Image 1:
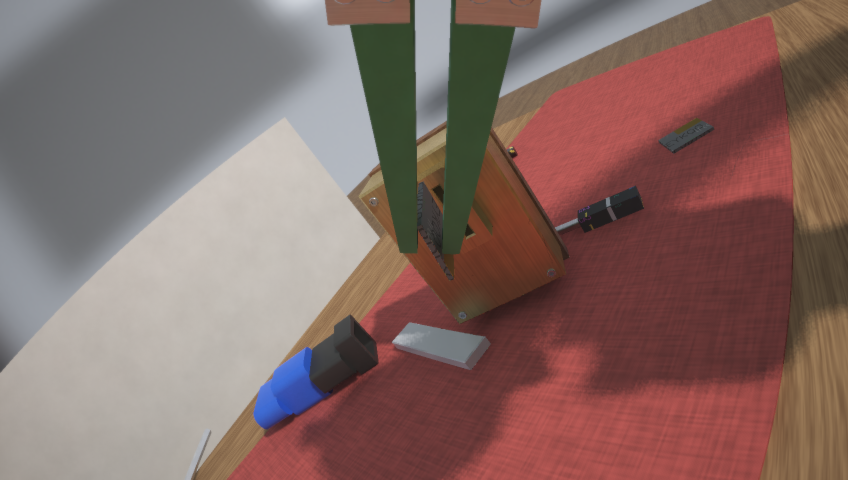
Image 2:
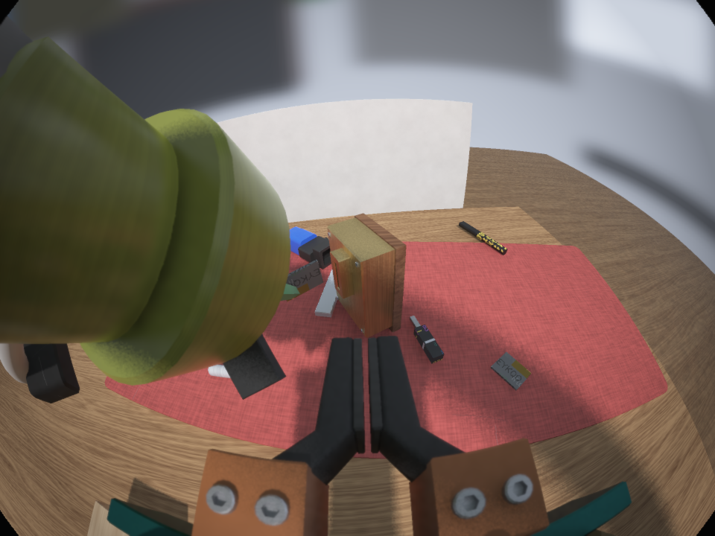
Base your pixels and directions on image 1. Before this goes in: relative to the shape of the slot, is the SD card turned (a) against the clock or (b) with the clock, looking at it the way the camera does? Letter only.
b
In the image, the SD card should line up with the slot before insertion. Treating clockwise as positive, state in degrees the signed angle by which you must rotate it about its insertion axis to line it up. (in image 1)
-7.8°
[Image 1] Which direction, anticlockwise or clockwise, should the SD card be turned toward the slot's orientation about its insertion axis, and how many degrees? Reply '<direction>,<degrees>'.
anticlockwise,7.8
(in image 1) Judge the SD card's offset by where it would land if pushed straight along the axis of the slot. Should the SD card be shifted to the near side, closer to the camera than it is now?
No
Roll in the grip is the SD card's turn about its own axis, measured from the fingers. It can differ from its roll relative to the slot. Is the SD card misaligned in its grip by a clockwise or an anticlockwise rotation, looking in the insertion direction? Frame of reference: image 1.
Anticlockwise
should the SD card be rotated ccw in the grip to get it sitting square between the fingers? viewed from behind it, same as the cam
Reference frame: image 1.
no
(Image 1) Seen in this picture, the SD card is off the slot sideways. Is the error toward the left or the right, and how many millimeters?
Toward the left, 7.2 mm
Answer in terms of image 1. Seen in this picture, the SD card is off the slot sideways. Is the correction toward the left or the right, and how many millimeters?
Toward the right, 7.2 mm
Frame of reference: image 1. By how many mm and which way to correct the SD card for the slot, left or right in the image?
7.2 mm right
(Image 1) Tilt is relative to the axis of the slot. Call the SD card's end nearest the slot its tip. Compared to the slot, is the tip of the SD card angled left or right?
Left.
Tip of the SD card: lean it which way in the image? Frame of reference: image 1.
Right
